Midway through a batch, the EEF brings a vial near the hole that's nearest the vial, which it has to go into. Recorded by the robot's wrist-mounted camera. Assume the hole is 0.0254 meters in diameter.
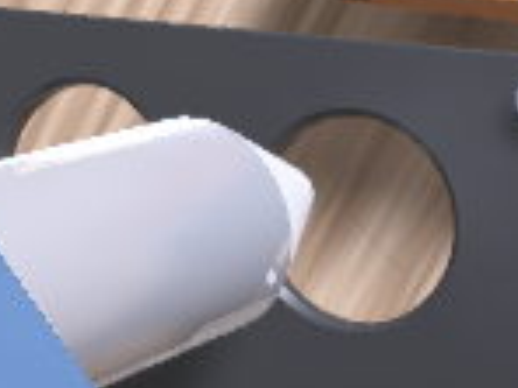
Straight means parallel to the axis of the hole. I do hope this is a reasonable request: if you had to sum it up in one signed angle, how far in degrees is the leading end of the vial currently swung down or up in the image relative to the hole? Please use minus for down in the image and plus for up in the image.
+9°
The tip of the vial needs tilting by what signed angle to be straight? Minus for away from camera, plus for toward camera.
-8°
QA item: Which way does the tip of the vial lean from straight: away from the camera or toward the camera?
The tip leans 8° toward the camera.
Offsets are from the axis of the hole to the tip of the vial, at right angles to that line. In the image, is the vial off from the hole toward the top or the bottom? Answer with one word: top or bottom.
top
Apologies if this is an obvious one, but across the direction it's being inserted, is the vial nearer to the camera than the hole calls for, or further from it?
further
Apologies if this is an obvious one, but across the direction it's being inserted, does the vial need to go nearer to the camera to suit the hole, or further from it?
nearer
